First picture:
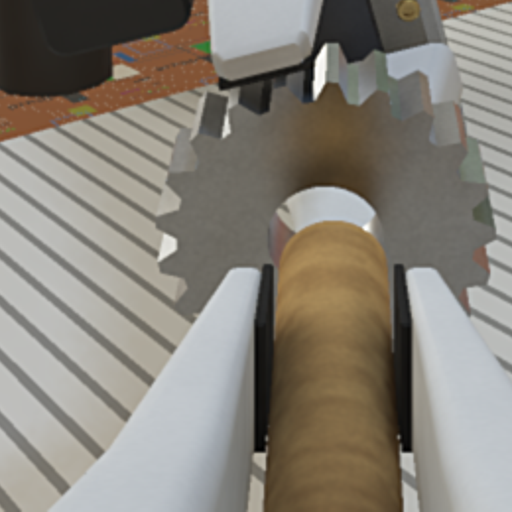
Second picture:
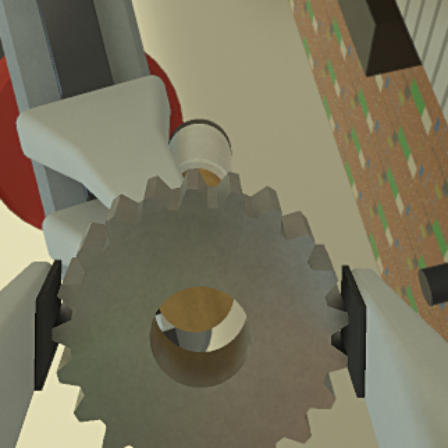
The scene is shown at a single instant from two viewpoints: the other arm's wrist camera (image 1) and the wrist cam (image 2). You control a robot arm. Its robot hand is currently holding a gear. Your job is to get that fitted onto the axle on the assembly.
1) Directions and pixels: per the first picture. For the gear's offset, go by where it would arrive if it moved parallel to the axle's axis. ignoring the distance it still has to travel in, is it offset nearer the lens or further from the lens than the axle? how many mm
further from the lens, 1.3 mm
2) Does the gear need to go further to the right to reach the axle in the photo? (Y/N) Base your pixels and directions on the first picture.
Y
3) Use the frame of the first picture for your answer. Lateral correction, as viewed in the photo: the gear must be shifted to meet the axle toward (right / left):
Right
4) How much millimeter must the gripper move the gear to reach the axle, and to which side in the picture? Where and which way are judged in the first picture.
1.0 mm to the right
